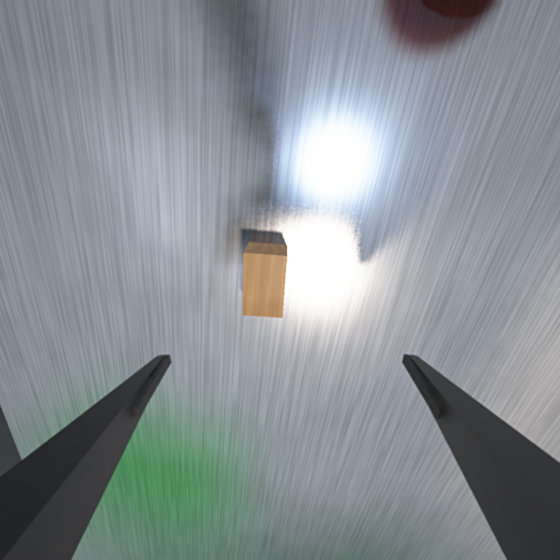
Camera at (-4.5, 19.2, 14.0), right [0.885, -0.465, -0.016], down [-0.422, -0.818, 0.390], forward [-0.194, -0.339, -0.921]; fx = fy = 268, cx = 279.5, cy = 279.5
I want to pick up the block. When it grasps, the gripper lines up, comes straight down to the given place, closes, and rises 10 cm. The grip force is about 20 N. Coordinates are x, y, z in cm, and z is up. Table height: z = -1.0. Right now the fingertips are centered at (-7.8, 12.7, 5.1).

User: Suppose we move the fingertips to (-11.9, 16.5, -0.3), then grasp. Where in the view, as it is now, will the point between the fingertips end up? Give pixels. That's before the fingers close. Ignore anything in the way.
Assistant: (191, 277)

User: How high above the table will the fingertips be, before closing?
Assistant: 0.7 cm

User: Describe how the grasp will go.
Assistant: A finger hits the block on the way in.
